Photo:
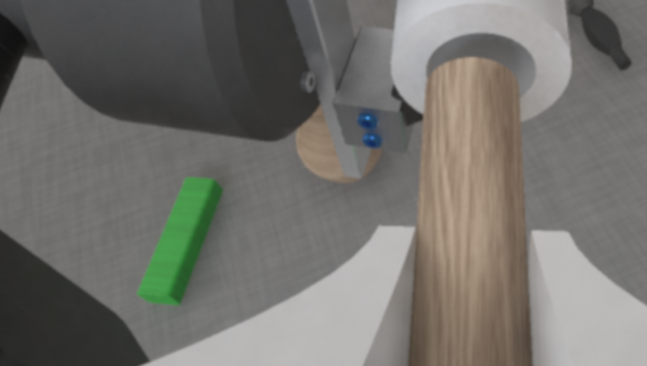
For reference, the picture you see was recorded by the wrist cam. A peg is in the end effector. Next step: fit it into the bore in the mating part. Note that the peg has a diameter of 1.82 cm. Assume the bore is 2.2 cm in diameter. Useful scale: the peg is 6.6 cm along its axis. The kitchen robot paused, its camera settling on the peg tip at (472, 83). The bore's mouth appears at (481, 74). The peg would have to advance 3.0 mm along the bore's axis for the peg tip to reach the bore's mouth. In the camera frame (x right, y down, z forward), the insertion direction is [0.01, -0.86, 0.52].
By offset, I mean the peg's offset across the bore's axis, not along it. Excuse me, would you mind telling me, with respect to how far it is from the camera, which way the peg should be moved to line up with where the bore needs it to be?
Farther from the camera
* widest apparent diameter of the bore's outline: 110 px
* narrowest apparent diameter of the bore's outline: 76 px
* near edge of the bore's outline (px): (481, 32)
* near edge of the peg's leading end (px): (472, 57)
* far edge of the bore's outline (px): (480, 109)
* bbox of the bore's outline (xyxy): [426, 33, 536, 109]
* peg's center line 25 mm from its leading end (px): (471, 192)
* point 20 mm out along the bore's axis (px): (481, 156)
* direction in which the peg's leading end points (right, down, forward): [0.01, -0.86, 0.52]
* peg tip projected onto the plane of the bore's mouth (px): (472, 71)
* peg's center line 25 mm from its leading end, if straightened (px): (471, 192)
